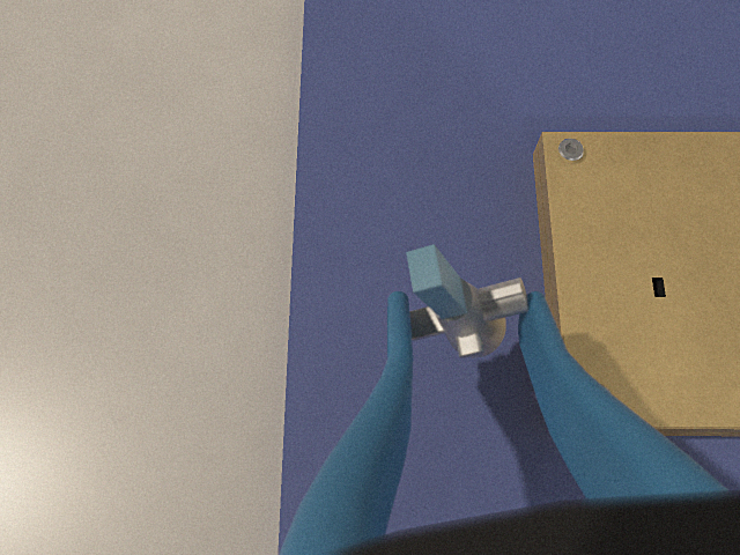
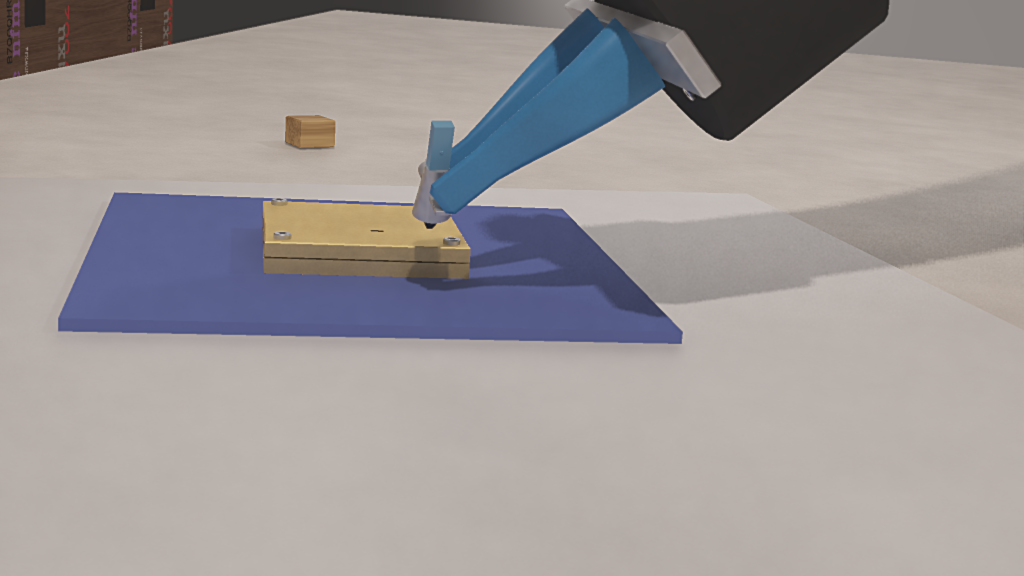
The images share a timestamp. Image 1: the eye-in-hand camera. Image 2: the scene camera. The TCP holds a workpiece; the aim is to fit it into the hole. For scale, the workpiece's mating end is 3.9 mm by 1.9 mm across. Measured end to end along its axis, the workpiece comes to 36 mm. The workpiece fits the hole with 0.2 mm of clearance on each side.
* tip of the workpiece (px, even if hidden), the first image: (481, 332)
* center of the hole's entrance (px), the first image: (658, 287)
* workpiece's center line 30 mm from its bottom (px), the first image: (436, 282)
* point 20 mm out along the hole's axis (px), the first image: (702, 248)
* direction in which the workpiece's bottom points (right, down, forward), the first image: [0.36, 0.31, 0.88]
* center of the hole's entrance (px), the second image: (377, 230)
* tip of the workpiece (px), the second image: (429, 228)
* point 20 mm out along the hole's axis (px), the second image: (380, 171)
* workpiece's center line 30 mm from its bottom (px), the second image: (440, 143)
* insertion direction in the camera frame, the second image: [-0.07, 0.97, 0.24]
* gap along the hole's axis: 9.8 mm
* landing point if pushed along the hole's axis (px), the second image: (427, 259)
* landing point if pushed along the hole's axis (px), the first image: (474, 345)
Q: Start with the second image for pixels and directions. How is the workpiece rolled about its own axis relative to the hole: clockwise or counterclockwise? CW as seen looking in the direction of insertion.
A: counterclockwise
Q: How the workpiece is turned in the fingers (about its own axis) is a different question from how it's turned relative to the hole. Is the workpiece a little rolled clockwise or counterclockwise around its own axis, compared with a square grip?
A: counterclockwise
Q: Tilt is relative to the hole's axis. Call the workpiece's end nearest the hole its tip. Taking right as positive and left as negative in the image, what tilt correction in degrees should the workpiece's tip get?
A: 3°
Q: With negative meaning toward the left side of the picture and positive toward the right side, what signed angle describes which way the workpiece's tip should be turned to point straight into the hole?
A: +3°
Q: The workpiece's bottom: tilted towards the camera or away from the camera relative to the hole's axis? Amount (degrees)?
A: away, 21°
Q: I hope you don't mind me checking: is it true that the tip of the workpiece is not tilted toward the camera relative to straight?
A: Yes
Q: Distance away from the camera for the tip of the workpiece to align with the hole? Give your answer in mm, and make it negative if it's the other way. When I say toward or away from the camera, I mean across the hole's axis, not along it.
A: 36.3
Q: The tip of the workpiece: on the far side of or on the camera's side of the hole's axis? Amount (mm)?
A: camera's side, 36.3 mm
